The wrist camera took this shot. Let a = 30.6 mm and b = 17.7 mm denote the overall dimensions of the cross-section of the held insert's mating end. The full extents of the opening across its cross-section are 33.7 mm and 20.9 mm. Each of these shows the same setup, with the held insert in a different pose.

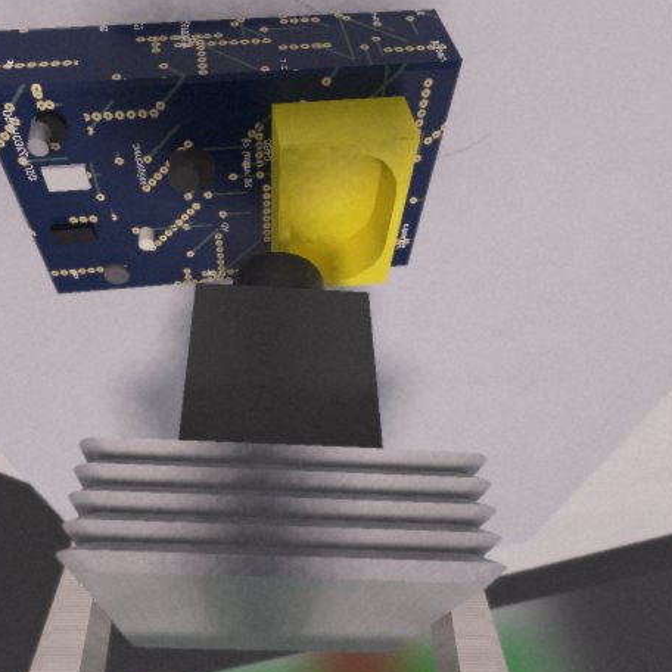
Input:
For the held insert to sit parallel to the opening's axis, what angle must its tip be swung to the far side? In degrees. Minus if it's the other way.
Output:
0.0

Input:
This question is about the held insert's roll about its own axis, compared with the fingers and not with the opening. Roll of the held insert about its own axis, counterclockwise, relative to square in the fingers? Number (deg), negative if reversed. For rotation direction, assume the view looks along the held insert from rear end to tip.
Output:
-3.3

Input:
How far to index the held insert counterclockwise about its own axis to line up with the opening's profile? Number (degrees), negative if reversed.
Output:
3.3

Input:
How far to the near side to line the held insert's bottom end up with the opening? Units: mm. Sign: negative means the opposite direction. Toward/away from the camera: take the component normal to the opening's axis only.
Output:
5.7
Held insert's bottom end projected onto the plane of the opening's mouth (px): (269, 260)
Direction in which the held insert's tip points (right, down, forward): [0.01, -0.84, 0.54]

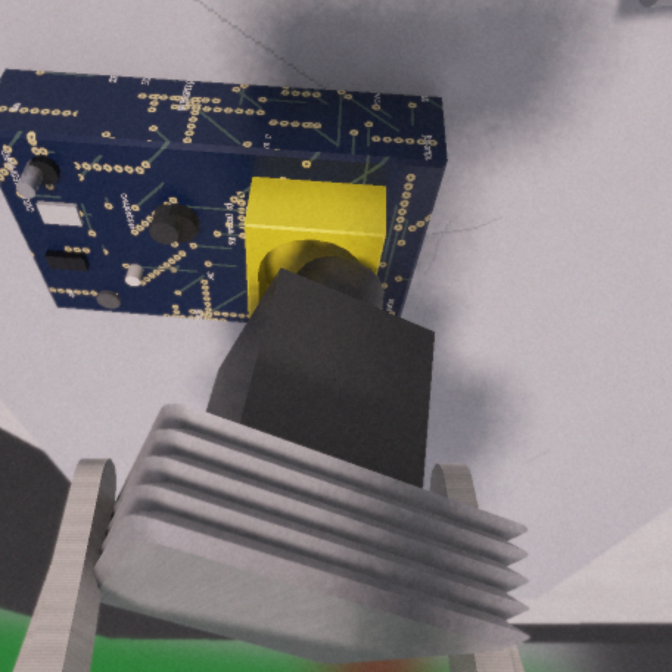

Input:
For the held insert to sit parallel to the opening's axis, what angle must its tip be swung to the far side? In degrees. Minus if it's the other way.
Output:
0.4

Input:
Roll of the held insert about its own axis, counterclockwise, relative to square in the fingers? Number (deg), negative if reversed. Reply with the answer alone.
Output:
-20.3

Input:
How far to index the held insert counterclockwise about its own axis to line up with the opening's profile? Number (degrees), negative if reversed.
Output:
20.4

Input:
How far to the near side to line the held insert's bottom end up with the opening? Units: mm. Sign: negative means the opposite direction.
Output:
-1.4
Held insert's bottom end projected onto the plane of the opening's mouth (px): (325, 295)
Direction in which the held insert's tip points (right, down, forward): [0.20, -0.83, 0.52]

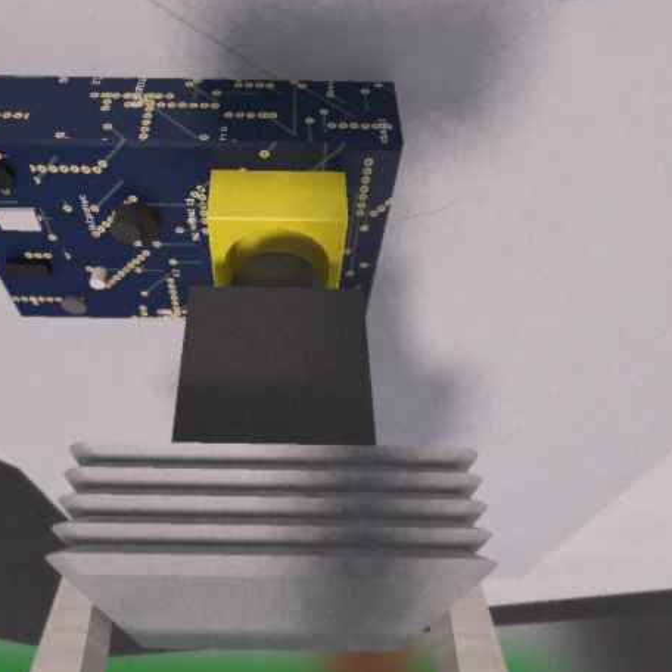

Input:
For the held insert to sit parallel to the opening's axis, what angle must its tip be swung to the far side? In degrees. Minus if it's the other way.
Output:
0.0

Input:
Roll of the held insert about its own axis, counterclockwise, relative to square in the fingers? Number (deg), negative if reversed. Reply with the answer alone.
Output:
0.0

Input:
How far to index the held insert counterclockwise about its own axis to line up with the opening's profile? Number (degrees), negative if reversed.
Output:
0.0

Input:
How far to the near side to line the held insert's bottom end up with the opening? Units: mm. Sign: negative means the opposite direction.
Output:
0.0
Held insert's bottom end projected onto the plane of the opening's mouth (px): (276, 289)
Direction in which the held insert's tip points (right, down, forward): [0.01, -0.84, 0.54]

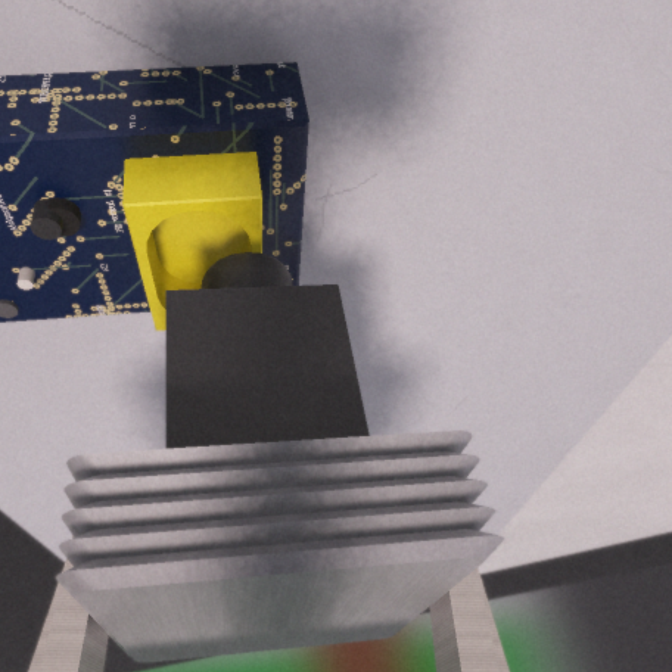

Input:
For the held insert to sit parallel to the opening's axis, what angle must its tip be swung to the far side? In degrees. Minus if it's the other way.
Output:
0.0

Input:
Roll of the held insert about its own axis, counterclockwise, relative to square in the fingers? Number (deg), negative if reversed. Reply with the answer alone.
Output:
-2.9

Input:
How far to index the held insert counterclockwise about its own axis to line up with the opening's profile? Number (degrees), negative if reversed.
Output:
2.9

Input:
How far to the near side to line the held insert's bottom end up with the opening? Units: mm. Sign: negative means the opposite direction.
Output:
0.2
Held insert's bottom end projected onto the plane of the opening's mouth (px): (242, 271)
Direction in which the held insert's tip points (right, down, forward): [-0.10, -0.84, 0.54]

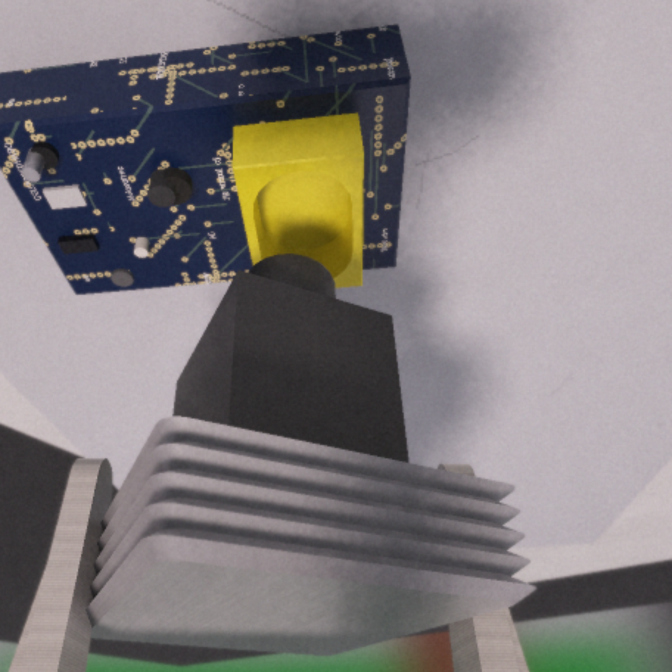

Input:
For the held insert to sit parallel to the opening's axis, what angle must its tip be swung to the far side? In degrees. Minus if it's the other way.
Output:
0.2

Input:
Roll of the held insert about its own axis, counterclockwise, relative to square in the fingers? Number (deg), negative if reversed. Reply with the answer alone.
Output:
-22.6

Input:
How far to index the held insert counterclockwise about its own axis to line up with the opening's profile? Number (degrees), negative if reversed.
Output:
29.7

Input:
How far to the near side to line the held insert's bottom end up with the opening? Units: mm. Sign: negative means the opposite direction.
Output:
0.5
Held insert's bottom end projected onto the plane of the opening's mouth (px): (274, 237)
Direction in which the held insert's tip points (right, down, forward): [0.01, -0.84, 0.54]

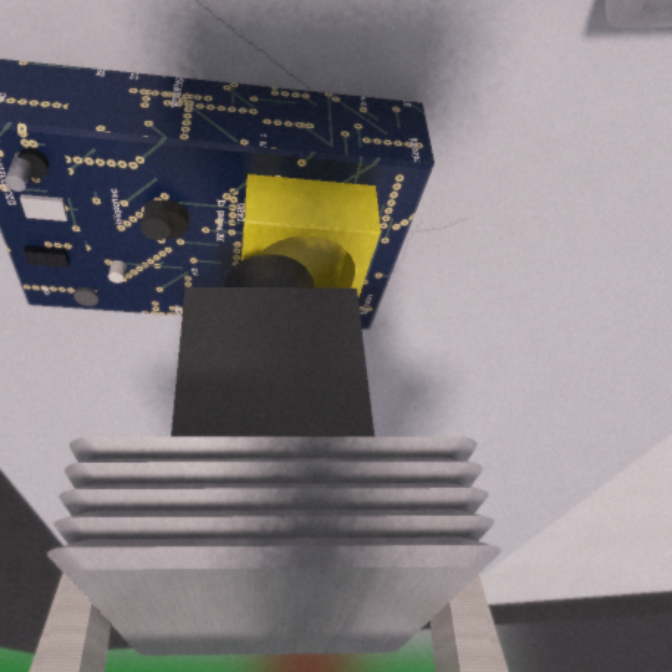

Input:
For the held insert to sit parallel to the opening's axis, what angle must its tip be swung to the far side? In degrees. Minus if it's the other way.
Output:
-1.6

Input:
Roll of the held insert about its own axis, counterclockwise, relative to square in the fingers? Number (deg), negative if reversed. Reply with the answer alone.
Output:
-1.0

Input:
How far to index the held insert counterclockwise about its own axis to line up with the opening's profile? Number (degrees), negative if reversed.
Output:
-4.3

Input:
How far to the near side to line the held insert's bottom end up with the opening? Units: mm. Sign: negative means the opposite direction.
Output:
-2.2
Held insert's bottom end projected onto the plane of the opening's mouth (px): (269, 287)
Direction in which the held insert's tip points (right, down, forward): [-0.02, -0.83, 0.56]

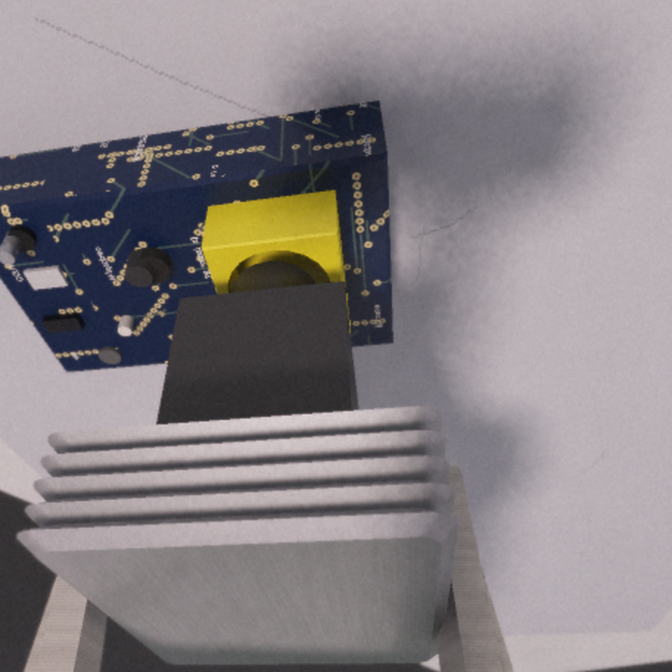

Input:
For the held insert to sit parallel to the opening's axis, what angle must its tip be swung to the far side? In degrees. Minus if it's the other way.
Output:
0.0

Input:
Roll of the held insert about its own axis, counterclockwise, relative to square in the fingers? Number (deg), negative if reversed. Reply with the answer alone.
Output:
10.5

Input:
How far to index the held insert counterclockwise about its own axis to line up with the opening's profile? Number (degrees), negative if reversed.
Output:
0.0

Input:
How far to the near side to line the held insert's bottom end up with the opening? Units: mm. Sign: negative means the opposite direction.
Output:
0.1
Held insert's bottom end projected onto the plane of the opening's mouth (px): (280, 313)
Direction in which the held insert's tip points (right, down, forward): [0.03, -0.78, 0.62]

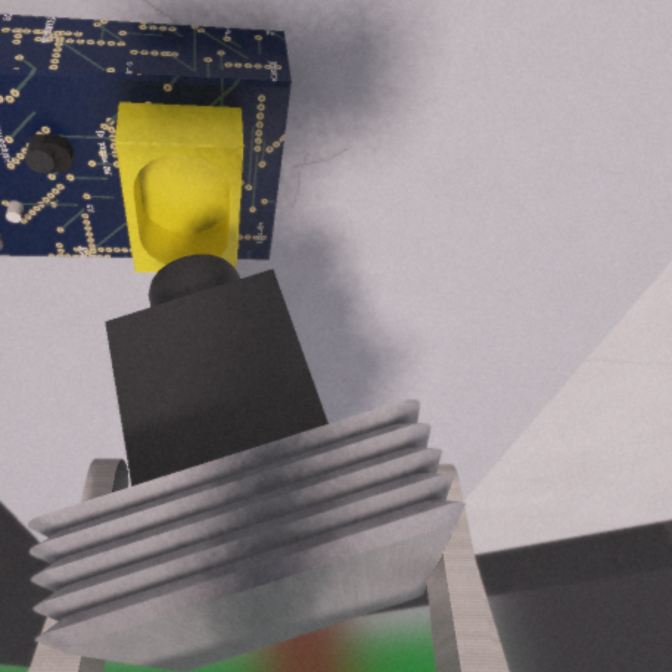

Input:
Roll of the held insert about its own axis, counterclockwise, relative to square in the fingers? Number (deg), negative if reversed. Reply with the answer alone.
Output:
9.0

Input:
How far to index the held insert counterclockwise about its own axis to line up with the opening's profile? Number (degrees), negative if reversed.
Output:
-14.1

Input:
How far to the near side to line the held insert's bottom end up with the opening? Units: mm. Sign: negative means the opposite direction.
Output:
-2.4
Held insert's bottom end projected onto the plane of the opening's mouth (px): (201, 209)
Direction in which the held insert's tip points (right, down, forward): [-0.27, -0.83, 0.49]
